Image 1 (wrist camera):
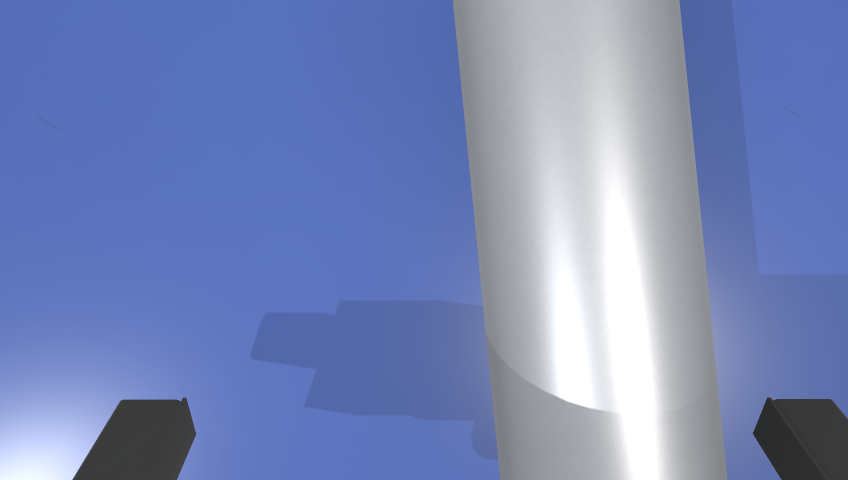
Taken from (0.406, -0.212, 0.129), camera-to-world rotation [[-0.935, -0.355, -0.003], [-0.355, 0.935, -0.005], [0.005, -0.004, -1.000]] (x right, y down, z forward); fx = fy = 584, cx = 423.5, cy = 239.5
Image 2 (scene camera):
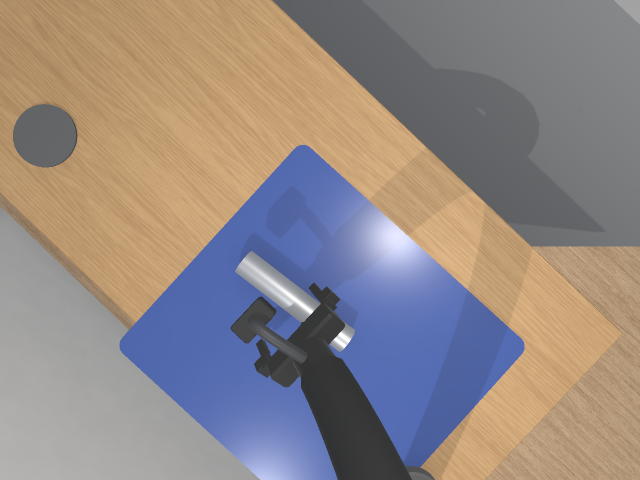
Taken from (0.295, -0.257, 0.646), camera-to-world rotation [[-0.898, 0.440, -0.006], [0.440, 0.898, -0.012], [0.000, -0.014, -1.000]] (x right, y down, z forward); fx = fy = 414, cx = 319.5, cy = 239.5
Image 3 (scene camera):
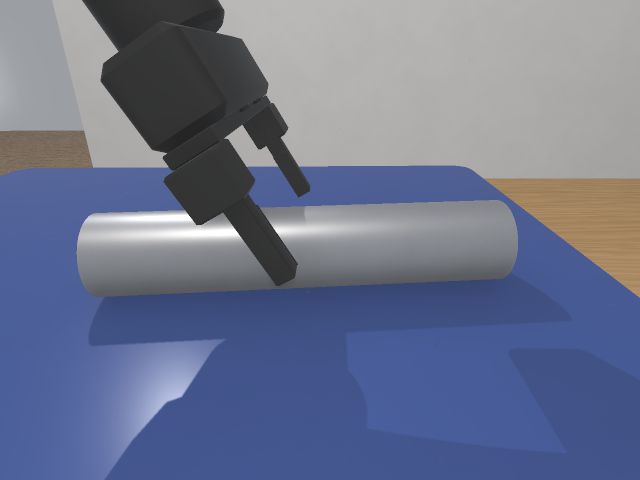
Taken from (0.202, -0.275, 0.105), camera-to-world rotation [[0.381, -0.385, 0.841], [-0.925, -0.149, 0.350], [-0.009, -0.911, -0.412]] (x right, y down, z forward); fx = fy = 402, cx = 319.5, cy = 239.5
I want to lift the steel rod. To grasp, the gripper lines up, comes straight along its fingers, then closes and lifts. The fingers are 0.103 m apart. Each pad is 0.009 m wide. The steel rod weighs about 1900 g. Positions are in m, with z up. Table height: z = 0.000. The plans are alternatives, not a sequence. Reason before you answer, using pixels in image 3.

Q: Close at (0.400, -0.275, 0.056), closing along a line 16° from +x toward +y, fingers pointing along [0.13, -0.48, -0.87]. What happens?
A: Open fingertips: (519, 211) and (461, 150)
Their height above the table: 0.056 m
Way in: clear.
Between the pads: nothing. They close 0.016 m short of it.
Answer: The fingers miss it, and close on air.

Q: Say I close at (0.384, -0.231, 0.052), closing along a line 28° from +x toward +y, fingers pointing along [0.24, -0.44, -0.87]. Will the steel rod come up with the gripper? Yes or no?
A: Open fingertips: (359, 156) and (413, 220)
Their height above the table: 0.052 m
Way in: clear.
Between the pads: nothing. They close 0.011 m short of it.
Answer: No
